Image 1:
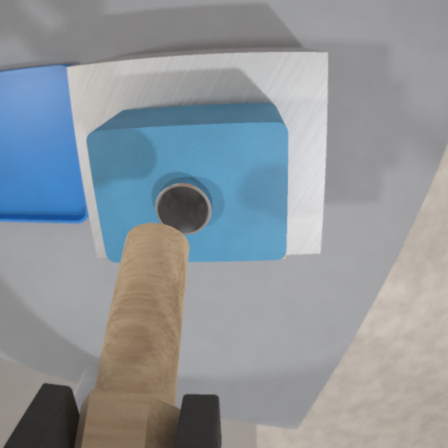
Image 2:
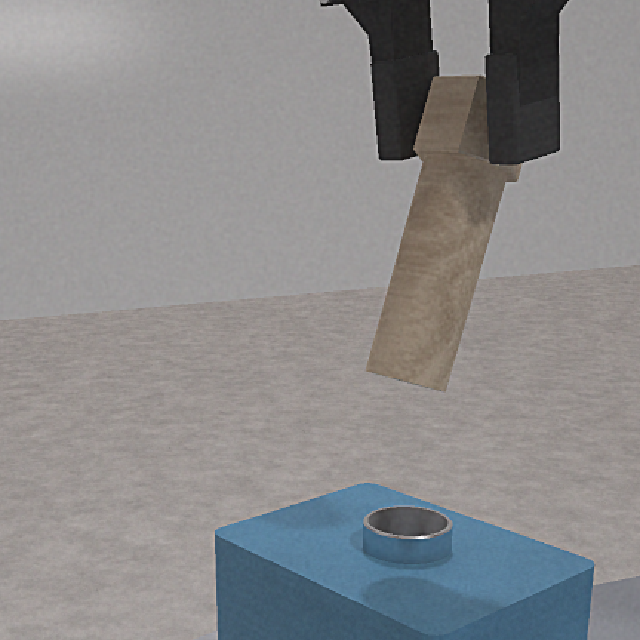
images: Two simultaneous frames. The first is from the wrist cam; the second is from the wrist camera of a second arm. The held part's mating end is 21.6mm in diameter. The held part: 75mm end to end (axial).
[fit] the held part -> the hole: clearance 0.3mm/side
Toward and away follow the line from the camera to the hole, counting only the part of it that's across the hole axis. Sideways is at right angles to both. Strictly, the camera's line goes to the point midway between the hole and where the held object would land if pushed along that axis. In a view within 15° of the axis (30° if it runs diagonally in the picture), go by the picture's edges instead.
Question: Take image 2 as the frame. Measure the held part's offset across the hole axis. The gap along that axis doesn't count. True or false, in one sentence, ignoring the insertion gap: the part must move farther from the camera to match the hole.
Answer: True, it must move farther from the camera.

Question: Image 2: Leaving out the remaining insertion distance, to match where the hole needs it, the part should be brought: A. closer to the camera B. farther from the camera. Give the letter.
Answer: B

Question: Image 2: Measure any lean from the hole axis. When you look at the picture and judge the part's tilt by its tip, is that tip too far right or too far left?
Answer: The tip is too far left.

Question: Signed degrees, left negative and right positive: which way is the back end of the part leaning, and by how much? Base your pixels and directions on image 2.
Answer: +13.7°

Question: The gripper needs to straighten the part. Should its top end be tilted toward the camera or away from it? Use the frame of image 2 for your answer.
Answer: toward

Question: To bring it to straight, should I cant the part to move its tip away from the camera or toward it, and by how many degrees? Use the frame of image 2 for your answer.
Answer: Tip away from the camera, 15.0°

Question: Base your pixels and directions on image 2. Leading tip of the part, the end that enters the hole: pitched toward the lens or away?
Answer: Toward the lens

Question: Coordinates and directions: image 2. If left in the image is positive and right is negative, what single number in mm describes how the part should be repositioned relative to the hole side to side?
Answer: -2 mm

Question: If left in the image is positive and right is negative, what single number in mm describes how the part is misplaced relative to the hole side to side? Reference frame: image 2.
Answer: +2 mm

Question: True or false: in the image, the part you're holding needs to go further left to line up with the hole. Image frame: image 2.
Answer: False
